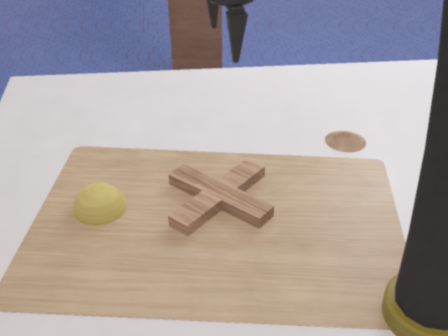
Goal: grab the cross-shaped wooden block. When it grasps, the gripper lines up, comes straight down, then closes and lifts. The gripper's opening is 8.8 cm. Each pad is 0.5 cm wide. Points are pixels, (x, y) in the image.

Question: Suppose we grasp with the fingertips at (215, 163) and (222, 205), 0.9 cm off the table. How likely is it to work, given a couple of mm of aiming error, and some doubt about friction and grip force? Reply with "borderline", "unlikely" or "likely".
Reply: borderline
